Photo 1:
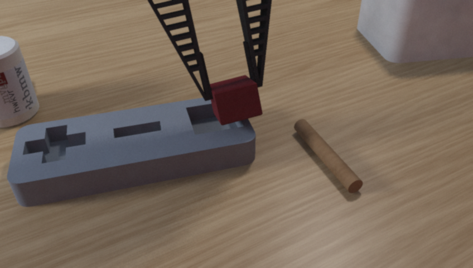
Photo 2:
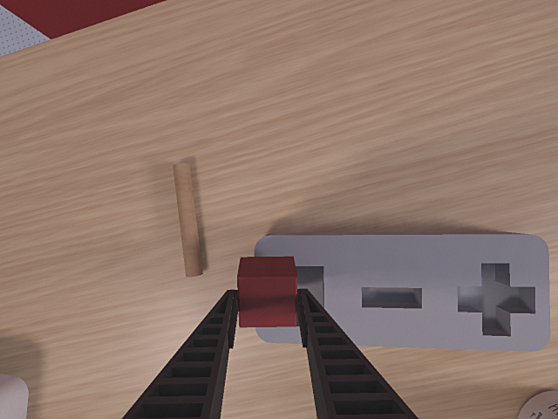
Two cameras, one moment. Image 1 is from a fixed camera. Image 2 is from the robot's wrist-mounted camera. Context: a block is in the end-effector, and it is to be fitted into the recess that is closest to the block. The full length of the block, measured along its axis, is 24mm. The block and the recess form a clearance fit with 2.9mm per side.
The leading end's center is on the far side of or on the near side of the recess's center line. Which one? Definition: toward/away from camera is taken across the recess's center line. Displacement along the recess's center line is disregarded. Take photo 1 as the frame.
Near side

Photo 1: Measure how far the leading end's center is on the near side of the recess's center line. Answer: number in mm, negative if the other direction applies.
+7.5

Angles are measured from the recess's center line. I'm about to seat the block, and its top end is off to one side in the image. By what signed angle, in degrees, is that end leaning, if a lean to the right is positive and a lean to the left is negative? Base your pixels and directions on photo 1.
-10°

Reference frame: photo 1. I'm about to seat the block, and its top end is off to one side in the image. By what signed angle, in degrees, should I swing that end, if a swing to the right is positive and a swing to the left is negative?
10°

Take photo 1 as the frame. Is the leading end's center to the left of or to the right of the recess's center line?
Right

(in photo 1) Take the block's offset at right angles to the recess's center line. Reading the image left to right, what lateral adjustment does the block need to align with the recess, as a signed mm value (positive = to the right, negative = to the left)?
-17.3 mm

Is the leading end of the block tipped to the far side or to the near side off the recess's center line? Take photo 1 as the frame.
Near side

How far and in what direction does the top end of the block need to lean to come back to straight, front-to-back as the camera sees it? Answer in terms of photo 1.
17° toward the camera

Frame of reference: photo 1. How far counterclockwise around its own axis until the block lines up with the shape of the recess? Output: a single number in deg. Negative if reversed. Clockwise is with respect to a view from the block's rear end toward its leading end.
+1
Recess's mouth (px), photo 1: [213, 116]
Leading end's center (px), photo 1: [237, 114]
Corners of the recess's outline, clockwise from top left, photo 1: [185, 107], [231, 100], [243, 126], [195, 134]
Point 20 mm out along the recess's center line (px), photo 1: [212, 93]
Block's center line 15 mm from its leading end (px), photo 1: [233, 95]
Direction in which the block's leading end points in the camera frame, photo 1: [0.20, 0.92, 0.35]
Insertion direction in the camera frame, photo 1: [0.01, 0.80, 0.60]
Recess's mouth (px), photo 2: [293, 296]
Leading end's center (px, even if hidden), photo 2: [267, 279]
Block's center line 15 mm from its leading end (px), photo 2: [267, 294]
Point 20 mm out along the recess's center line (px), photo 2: [292, 306]
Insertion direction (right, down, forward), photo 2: [0.11, 0.00, 0.99]
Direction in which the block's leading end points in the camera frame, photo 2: [-0.01, -0.31, 0.95]
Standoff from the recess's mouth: 6.2 mm
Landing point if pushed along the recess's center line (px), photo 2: [268, 276]
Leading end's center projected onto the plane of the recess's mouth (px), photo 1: [237, 121]

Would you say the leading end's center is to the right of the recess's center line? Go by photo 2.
No

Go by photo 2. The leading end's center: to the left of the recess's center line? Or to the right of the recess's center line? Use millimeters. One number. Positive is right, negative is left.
-15.2
